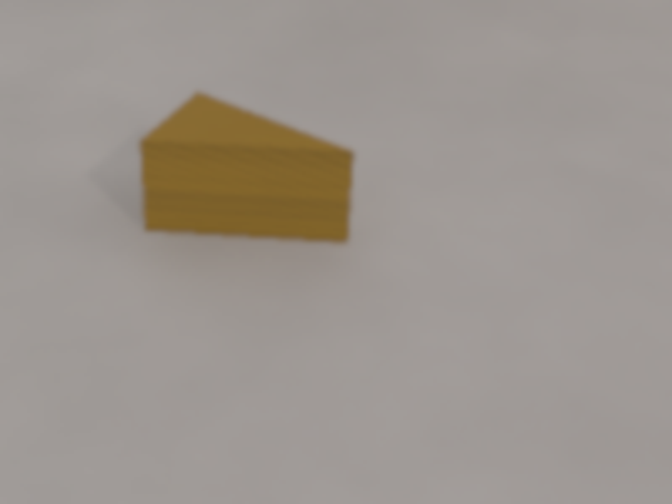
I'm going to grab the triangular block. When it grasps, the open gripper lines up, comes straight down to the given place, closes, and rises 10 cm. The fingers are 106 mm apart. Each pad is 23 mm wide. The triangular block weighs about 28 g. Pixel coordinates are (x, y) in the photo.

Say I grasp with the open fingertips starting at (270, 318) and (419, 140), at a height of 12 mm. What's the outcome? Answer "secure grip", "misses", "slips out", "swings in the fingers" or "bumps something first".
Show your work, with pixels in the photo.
Way in: clear.
The fingers overlap it by 17 mm from their tips.
Width at the pads: 4 mm
Once gripped, the pads press on it about 20° from head-on.
Weight: about 28 g
Center of mass: (228, 172), 34 mm horizontally from the middle of where it's gripped
The pads can hold that.
Answer: secure grip
